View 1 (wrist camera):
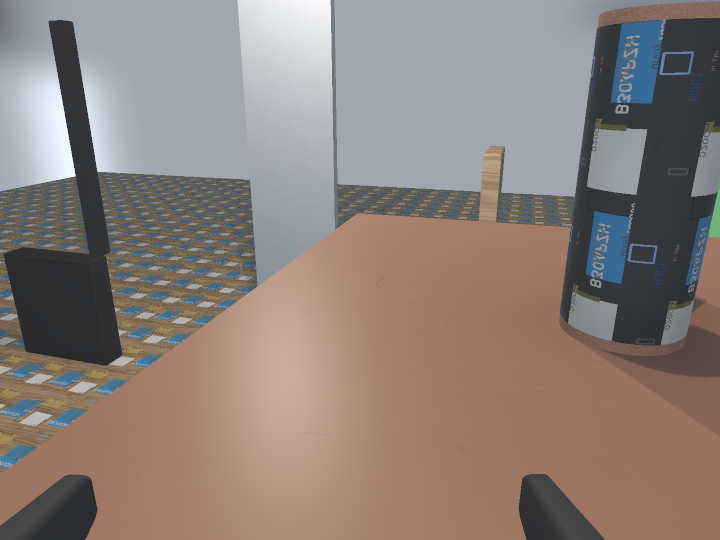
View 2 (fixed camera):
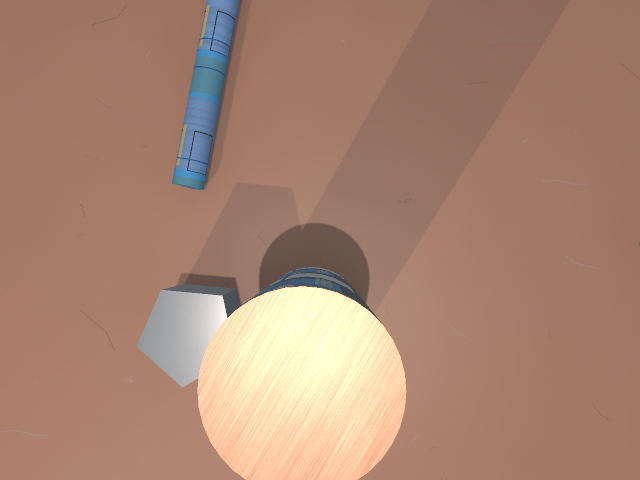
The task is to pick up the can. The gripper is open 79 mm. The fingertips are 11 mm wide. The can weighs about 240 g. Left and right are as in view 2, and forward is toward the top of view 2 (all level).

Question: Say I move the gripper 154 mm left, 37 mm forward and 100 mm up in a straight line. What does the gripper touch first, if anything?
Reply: Nothing
